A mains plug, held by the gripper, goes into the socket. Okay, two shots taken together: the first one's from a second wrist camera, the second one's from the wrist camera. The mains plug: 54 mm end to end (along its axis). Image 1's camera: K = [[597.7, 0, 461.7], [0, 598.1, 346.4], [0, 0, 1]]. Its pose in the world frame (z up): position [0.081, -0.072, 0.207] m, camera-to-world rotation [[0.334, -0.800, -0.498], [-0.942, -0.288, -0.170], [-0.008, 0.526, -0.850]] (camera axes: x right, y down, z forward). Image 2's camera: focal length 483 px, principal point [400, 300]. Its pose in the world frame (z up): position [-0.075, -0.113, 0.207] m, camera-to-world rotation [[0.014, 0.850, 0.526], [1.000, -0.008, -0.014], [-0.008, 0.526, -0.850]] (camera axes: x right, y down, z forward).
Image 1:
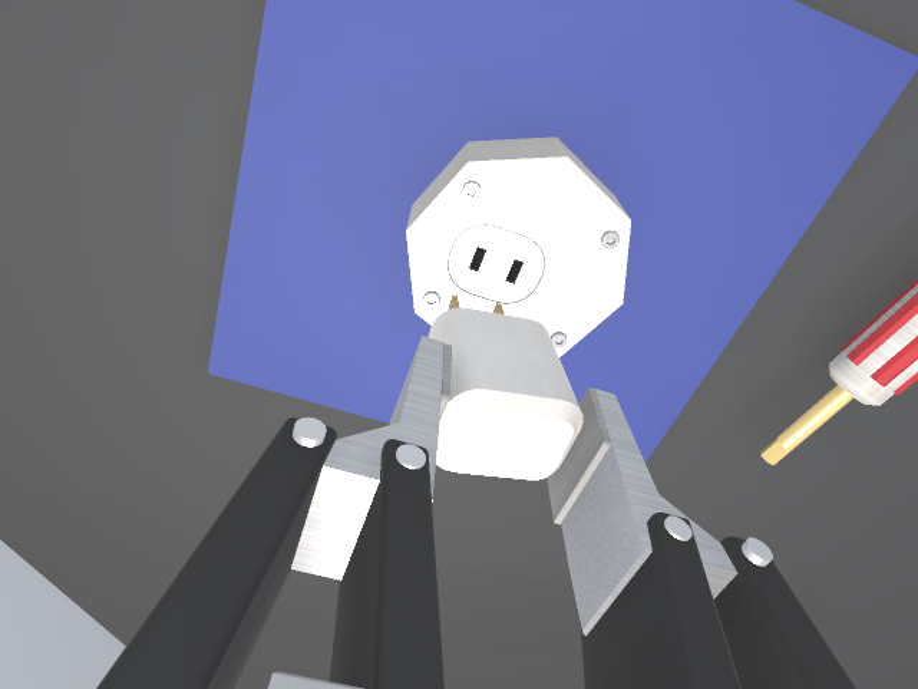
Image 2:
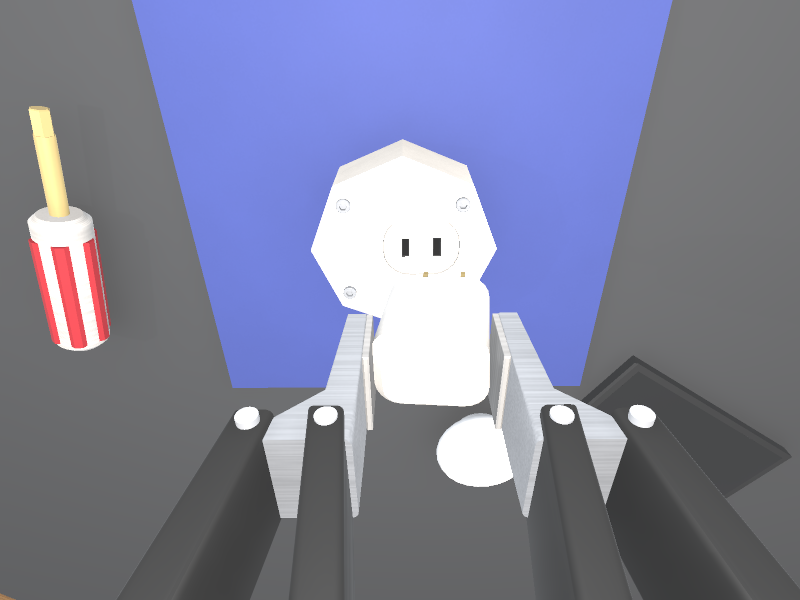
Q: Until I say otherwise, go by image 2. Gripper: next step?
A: Swing the mains plug's back end 8° right and 3° away from the camera, pivoting on its tip. Twist it 4° clockwise, as seen from its back end. Move the mains plug 7.5 mm left and 1.2 mm away from the camera. Then slide it straight in.
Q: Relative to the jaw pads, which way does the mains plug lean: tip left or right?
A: right
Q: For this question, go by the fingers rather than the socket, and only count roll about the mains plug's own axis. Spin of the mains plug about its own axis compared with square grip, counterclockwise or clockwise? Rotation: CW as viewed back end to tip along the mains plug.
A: counterclockwise
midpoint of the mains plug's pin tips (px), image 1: [473, 308]
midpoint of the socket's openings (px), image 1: [496, 265]
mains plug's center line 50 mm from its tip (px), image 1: [506, 434]
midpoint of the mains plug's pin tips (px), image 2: [444, 279]
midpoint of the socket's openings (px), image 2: [421, 247]
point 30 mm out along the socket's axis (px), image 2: [423, 284]
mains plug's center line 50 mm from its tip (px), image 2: [430, 368]
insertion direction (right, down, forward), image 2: [0.01, -0.53, 0.85]
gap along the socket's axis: 30.1 mm
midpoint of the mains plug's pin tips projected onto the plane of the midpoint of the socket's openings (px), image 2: [439, 242]
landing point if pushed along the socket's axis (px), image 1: [472, 264]
